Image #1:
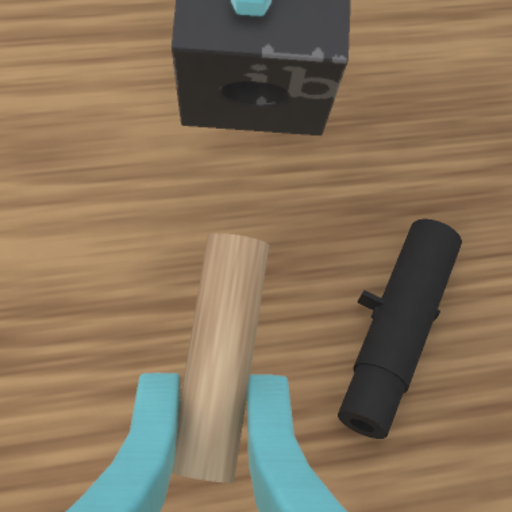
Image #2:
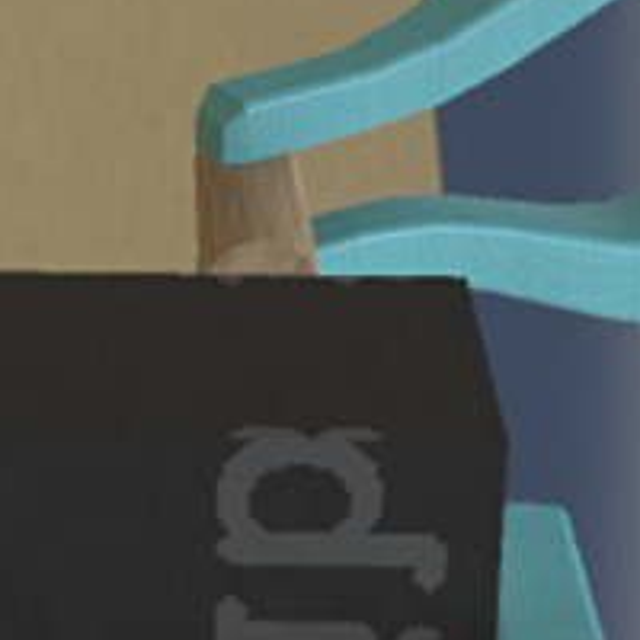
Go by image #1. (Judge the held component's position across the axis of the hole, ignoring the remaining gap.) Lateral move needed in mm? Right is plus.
1.1 mm
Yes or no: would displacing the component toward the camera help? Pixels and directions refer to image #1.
No
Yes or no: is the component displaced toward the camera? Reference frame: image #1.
Yes
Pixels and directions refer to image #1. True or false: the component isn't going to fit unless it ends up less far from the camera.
False
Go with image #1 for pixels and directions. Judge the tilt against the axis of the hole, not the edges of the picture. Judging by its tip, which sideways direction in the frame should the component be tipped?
Left
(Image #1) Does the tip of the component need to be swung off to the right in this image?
No.
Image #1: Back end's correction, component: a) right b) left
a
